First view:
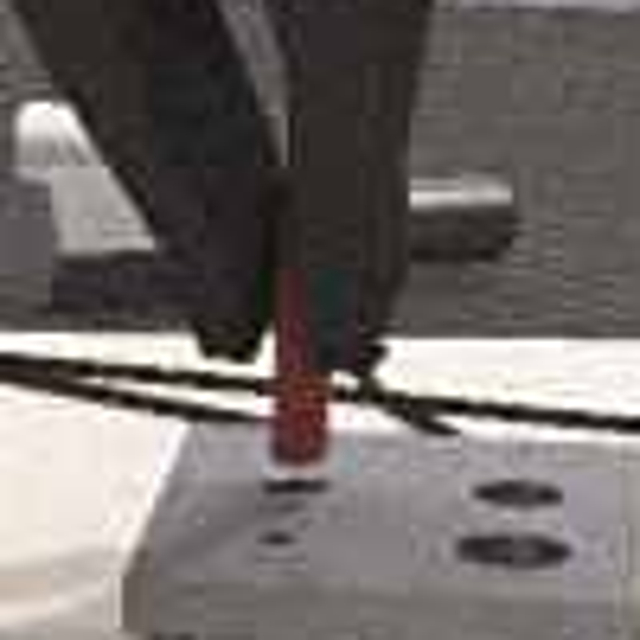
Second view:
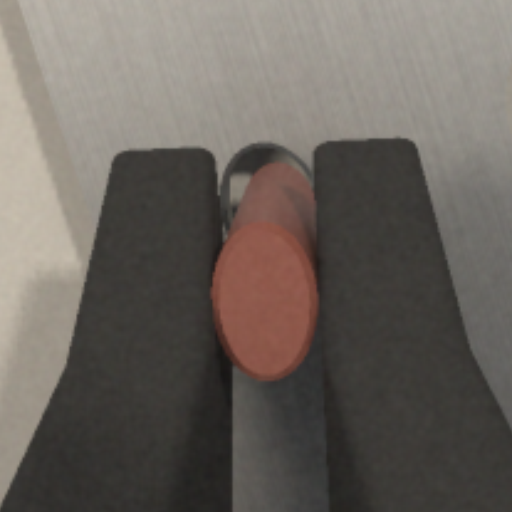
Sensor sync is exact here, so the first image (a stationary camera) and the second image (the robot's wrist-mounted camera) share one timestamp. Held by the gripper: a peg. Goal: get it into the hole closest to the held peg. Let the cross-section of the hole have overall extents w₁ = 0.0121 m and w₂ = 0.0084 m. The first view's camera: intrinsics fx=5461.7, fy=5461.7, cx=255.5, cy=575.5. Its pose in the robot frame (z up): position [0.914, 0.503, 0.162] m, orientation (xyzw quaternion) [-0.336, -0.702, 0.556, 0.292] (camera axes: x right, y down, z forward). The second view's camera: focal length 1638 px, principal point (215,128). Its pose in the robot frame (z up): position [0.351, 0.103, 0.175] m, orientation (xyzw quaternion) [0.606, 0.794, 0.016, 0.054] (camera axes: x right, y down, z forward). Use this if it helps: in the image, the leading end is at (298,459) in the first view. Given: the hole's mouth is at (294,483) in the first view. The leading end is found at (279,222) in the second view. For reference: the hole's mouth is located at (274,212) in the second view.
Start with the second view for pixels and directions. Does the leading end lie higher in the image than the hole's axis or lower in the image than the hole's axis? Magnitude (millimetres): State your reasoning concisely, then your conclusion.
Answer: Leading end at (279,222), hole at (274,212)
Gap along the axis ≈ 3.2 mm
Pushed straight in, it lands at (280,217)
Its miss has a component of 4.1 px down in the image
Scale that way ≈ 10.96 px/mm
Offset = 4.1 / 10.96 = 0.4 mm
=> Lower, 0.4 mm
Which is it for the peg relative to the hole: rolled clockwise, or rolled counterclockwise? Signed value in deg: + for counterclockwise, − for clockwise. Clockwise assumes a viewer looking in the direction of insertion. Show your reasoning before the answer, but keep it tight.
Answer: Across its leading end, its midline runs from (246,223) to (313,220)
Matched to the hole, that would run from (247,232) to (311,212)
So it's rolled about 15° clockwise
=> -15
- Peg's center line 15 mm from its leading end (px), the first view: (303,341)
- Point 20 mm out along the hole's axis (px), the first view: (300,325)
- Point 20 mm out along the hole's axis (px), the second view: (266,249)
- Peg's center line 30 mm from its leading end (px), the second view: (267,285)
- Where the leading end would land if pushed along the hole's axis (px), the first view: (297,484)
